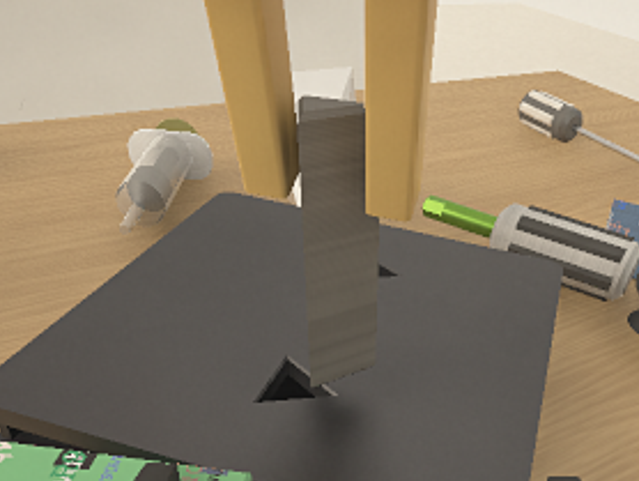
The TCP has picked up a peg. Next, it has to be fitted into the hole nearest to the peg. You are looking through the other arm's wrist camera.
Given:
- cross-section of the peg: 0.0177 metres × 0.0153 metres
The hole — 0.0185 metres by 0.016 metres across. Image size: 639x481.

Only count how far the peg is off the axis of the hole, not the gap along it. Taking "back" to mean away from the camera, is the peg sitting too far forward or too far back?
too far forward
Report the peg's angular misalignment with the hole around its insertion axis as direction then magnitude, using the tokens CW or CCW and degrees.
CCW 22
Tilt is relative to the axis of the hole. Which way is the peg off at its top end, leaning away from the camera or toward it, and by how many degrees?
Away from the camera, 5°
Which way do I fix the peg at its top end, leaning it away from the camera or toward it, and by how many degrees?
Toward the camera, 5°
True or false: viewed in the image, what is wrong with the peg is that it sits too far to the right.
True
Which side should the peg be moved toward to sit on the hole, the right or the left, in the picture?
left
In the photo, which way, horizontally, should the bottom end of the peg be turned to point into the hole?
Left
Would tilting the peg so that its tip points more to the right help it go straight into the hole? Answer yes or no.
no
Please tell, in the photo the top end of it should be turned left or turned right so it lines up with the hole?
right
